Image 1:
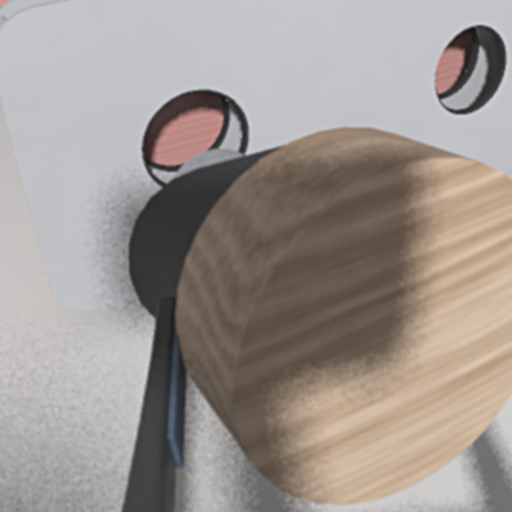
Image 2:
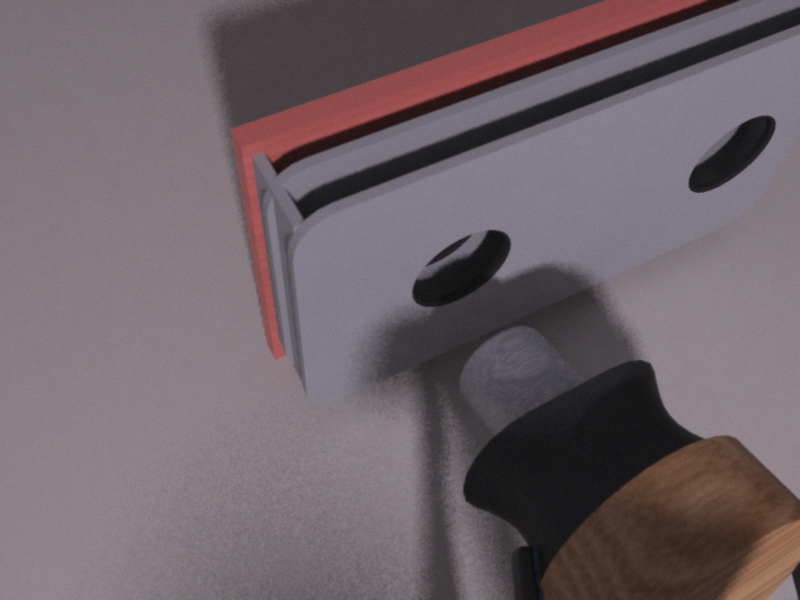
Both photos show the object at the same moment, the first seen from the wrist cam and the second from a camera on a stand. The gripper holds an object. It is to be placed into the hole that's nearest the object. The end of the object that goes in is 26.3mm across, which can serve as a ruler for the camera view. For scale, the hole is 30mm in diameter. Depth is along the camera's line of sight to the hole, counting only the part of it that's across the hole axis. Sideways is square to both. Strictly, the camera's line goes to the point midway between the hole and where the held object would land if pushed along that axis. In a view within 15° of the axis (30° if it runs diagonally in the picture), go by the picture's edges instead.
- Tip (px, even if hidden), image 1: (215, 200)
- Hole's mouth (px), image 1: (196, 143)
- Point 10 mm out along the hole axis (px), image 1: (209, 158)
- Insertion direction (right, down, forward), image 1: [-0.41, -0.35, 0.84]
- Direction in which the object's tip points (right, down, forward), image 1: [-0.43, -0.17, 0.89]
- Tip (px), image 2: (499, 362)
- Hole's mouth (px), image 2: (462, 269)
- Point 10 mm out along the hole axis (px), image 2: (480, 296)
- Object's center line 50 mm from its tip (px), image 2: (623, 505)
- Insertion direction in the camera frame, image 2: [-0.47, -0.75, 0.46]
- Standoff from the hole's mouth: 29.7 mm
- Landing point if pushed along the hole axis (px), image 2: (443, 279)
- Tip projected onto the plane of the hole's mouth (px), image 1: (177, 150)

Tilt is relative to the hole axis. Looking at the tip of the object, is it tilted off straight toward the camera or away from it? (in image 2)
Away

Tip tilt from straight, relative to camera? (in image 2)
9° away from the camera.

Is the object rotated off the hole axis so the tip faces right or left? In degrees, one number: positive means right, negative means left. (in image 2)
-7

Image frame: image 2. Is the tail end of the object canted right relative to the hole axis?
Yes

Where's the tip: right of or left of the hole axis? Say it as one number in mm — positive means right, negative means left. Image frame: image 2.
-5.7

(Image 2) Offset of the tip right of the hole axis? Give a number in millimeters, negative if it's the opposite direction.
-5.7

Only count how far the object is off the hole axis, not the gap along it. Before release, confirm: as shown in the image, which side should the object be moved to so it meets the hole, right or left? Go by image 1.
Right

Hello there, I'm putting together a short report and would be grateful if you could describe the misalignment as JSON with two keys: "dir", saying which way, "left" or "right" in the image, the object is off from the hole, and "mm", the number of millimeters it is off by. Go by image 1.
{"dir": "left", "mm": 5.6}
